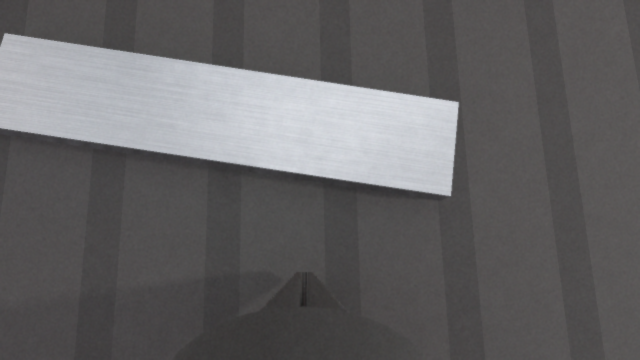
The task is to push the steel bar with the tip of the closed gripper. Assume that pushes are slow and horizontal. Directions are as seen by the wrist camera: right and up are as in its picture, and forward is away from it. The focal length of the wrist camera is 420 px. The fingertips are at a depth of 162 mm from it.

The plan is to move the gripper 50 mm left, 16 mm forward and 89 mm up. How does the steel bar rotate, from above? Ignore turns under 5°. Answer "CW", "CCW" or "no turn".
no turn
